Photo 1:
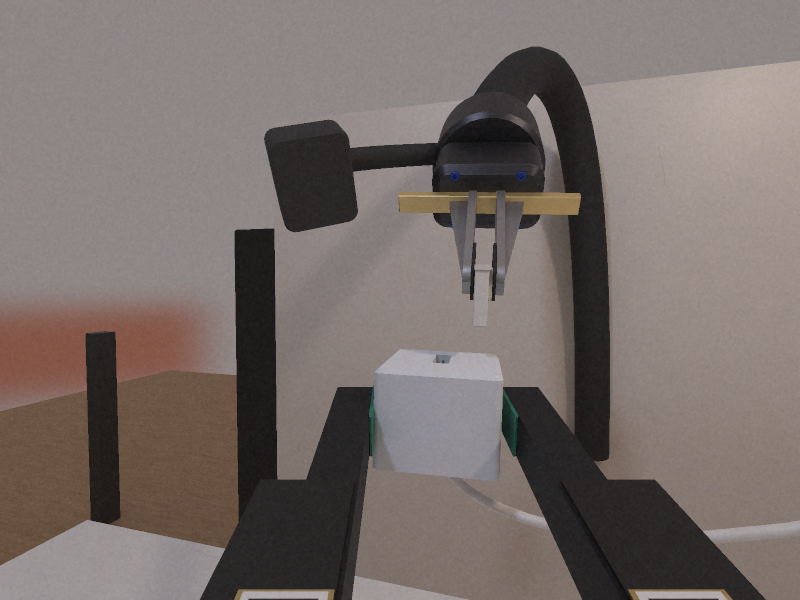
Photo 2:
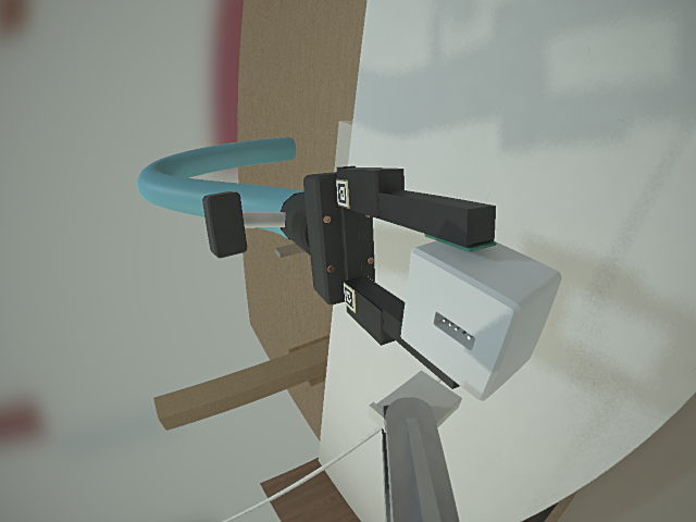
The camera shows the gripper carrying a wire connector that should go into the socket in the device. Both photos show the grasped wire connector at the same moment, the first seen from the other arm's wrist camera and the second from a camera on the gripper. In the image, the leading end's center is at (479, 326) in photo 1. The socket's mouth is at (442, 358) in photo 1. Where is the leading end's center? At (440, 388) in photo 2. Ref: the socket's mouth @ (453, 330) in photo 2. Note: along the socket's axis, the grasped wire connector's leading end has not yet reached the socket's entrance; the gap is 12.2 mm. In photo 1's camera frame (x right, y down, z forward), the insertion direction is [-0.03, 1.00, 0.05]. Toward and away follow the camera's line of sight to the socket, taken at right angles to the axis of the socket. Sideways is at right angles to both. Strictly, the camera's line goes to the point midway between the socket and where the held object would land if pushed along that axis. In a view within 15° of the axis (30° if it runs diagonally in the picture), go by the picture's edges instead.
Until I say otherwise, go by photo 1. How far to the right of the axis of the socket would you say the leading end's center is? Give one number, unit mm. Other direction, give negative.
14.1
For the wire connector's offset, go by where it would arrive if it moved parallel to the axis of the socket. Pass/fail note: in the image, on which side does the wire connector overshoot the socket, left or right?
Right
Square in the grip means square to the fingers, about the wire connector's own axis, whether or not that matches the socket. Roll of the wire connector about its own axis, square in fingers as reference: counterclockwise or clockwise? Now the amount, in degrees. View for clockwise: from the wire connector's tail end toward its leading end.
0.0°
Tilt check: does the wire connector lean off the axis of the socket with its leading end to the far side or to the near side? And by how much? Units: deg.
Near side, 6.5°
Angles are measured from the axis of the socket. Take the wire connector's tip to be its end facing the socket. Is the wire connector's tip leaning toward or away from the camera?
It's leaning toward the camera.
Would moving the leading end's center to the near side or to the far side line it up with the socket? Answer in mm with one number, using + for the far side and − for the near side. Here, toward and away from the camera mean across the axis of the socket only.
-8.2
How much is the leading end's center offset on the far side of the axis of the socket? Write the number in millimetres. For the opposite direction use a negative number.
8.2
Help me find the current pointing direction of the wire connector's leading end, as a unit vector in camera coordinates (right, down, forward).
[-0.06, 1.00, -0.06]
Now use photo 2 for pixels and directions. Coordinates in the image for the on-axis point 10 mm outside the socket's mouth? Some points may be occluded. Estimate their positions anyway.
(433, 342)
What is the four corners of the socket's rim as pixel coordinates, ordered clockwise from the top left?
(435, 310), (475, 338), (471, 351), (433, 324)
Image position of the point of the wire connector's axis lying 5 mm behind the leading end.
(430, 396)
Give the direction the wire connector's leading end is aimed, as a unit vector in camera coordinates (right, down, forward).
[0.77, -0.30, 0.57]
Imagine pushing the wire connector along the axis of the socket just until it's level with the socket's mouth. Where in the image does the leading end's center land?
(463, 372)
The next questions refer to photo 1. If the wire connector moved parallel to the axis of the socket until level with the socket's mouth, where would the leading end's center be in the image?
(478, 357)
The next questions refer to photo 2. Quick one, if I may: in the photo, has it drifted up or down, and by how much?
Down, 14.4 mm
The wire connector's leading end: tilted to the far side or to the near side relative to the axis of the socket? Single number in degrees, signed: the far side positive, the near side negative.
2.7
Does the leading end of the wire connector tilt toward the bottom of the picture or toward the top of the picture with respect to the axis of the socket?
Up
